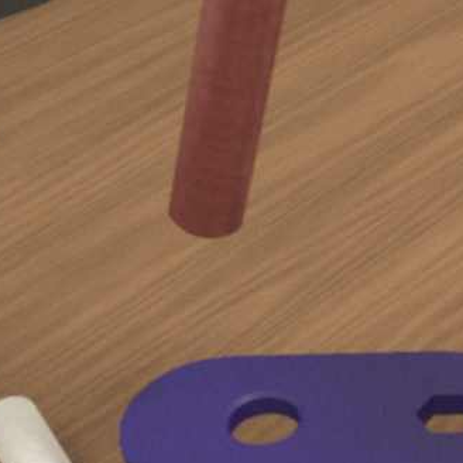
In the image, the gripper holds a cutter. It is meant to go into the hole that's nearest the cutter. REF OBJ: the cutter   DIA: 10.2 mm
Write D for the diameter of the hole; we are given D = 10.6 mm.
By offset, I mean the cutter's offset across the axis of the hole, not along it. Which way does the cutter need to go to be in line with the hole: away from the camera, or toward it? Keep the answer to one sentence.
It needs to go toward the camera.
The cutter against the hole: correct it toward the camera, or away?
toward the camera
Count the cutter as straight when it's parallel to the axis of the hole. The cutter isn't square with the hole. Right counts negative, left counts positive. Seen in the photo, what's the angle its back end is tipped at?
-17°
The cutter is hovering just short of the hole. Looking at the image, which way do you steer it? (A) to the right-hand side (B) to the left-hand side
A
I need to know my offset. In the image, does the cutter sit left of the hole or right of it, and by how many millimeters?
Left of it, 3.8 mm
